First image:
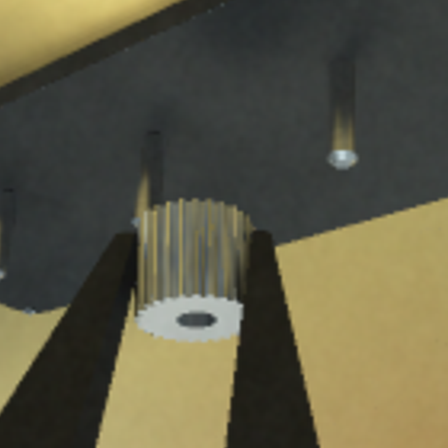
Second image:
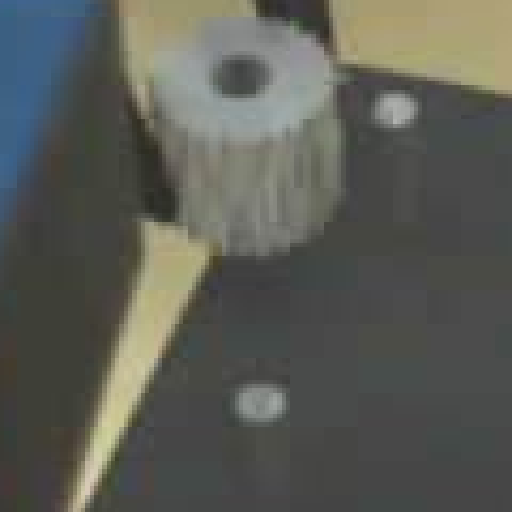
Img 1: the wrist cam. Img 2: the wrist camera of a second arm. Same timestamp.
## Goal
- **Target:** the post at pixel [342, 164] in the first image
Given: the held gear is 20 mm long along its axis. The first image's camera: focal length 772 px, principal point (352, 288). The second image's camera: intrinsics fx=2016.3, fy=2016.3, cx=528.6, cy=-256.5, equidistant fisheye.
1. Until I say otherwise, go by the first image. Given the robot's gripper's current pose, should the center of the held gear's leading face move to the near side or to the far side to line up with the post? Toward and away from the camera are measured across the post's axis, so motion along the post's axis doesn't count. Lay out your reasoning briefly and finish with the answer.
The first image: leading end at (196, 228), post at (342, 164)
The second image: leading end at (250, 191), post at (393, 103)
Let g be the gap along the axis, d the offset away from the first image's camera, and s the offset to the right in the first image
s ≈ -29.4 mm
In the first image it looks 12.8 mm out along the axis: 0.83 g + 0.56 d + 0.06 s = 12.8
In the second image it looks -9.8 mm out along the axis: 0.69 g - 0.62 d + 0.38 s = -9.8
Solving: g = 10.9 mm, d = 9.9 mm
Final answer: Near side
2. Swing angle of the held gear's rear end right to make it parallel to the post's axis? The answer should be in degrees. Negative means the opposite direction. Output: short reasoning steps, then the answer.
Leading end at (196, 228)
20 mm back along its center line: (196, 317)
If it were straight, that would be at (188, 318)
The difference has a component of 7.9 px right
At about 5.21 px/mm, that's 7.9 / 5.21 = 1.5 mm
Its rear end leans asin(1.5 / 20) = 4° that way, so its leading end points left
Final answer: -4
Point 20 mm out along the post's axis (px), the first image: (343, 250)
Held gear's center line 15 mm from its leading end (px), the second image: (243, 108)
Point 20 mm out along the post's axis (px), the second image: (383, 2)
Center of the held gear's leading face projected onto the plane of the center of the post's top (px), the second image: (259, 244)
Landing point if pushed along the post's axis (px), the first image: (199, 183)
